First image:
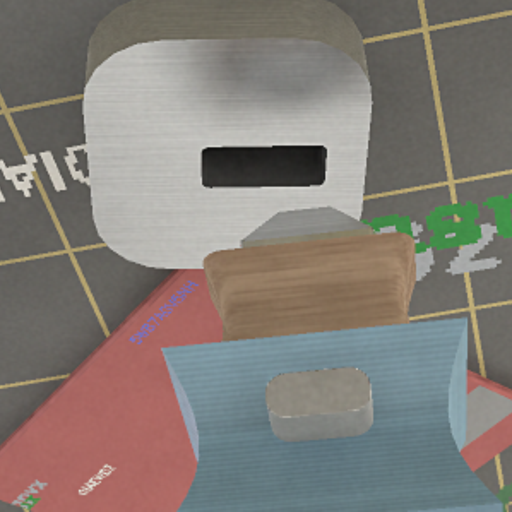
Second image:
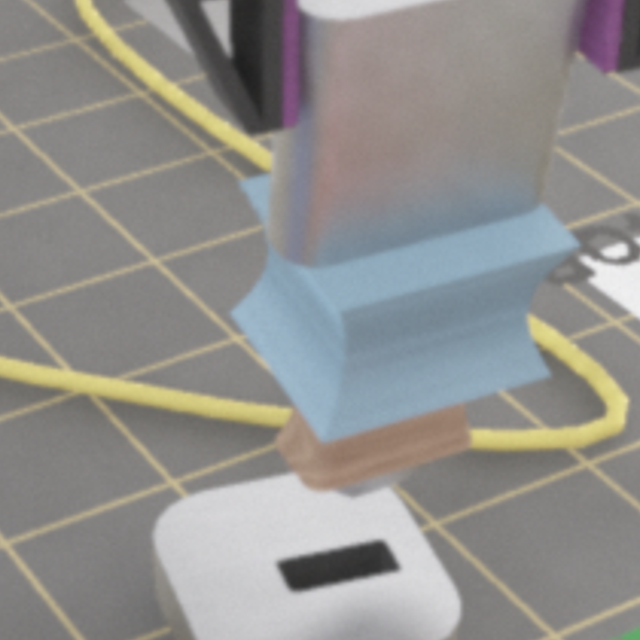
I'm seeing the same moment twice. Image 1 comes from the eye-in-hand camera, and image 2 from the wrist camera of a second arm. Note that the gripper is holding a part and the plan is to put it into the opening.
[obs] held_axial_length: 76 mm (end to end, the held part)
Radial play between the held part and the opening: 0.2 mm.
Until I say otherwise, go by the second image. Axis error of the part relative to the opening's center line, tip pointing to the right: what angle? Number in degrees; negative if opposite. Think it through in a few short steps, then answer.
Tip at (367, 485)
50 mm back along its center line: (413, 171)
If it were straight, that would be at (390, 145)
The difference has a component of 23.8 px to the right
At about 8.75 px/mm, that's 23.8 / 8.75 = 2.7 mm
Its tail end leans asin(2.7 / 50) = 3° that way, so its tip points to the left
=> -3
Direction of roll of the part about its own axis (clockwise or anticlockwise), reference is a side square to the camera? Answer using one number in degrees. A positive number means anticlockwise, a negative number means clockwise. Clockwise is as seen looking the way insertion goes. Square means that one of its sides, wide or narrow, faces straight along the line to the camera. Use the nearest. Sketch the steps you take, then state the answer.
Across its tip, its midline runs from (345, 491) to (390, 478)
Square to the camera, that would run from (342, 481) to (393, 488)
So it's rolled about 34° anticlockwise
=> 34
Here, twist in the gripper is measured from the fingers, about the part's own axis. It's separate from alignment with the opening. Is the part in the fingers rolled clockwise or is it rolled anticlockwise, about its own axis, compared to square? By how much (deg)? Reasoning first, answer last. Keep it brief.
Across its tip, its midline runs from (345, 491) to (390, 478)
Square in the fingers, that would run from (344, 489) to (391, 480)
So it's rolled about 7° anticlockwise
=> 7° anticlockwise
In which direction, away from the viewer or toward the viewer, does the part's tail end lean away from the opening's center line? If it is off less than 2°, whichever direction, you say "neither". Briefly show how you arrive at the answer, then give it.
If it were straight, the part would be seen about 52° from end-on
It's seen about 46° from end-on
Its tail end leans 52 - 46 = 6° toward the viewer, so its tip points away from the viewer
=> Toward
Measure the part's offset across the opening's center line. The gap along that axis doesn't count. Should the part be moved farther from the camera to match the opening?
No
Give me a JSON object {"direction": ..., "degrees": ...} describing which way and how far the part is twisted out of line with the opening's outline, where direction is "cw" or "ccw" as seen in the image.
{"direction": "ccw", "degrees": 8}
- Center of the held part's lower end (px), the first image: (305, 216)
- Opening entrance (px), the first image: (263, 166)
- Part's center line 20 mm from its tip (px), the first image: (319, 359)
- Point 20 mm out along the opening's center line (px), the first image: (271, 284)
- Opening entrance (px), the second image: (338, 565)
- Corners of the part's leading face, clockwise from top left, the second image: (340, 484), (384, 471), (395, 485), (350, 499)
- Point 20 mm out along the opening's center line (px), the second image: (344, 448)
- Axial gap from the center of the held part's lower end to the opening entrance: 11.2 mm
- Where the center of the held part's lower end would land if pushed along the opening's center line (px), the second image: (363, 549)
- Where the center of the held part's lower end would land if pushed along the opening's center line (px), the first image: (299, 153)
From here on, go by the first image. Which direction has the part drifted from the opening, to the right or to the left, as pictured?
It has drifted to the right.
